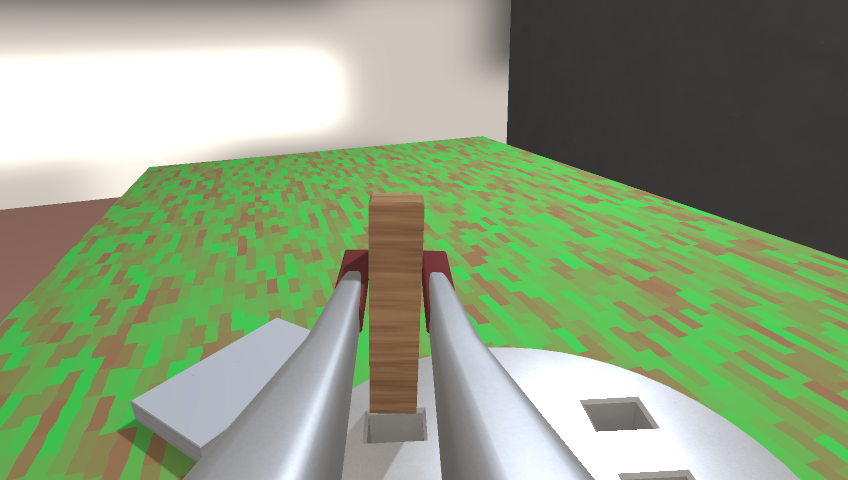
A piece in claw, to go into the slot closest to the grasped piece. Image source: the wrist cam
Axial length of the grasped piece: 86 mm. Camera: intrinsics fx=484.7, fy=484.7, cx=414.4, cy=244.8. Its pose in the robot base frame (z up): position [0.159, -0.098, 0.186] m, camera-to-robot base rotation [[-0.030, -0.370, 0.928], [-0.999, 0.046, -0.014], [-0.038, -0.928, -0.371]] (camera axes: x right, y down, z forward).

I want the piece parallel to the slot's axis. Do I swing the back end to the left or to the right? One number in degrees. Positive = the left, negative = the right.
+4
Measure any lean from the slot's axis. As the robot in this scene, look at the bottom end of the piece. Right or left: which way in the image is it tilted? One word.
left
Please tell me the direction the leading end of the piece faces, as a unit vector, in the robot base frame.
[0.01, 0.07, -1.00]
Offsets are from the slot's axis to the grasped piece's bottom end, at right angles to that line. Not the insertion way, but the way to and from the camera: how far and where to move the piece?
7 mm closer to the camera
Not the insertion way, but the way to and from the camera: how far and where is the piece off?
7 mm too far from the camera
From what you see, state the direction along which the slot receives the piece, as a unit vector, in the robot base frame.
[0.00, 0.00, -1.00]
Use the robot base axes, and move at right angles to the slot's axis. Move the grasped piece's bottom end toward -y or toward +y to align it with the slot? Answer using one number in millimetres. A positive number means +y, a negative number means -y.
-1
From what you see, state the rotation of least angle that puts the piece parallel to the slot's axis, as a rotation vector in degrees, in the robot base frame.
[-4, 0, 0]
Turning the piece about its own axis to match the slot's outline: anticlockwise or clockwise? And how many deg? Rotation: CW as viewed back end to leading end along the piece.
0 deg
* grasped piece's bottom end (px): [393, 404]
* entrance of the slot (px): [395, 424]
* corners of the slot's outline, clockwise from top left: [368, 412], [422, 410], [423, 437], [366, 440]
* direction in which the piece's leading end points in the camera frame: [-0.03, 0.93, 0.37]
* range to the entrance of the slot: 20.2 cm
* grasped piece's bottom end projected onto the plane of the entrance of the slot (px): [393, 412]
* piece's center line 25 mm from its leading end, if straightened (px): [389, 351]
